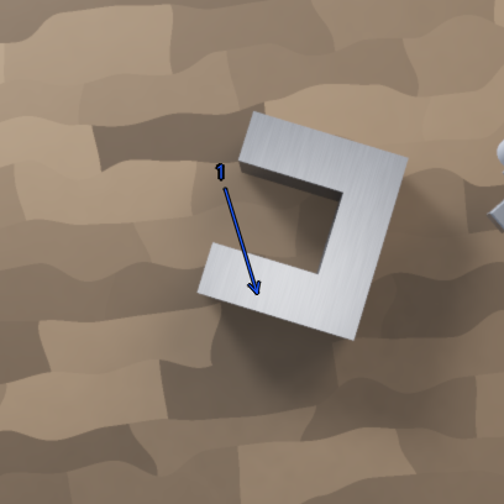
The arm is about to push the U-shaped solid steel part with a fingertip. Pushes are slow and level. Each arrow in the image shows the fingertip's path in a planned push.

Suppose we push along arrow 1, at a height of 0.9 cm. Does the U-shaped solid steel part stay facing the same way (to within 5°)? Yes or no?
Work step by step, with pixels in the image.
The push goes from (225, 188) to (256, 292).
In the image, it goes mostly down.
The center of mass is at (312, 231).
The push's line passes left of the center of mass.
Pushing down, left of the center of mass, turns it counterclockwise.
Answer: No
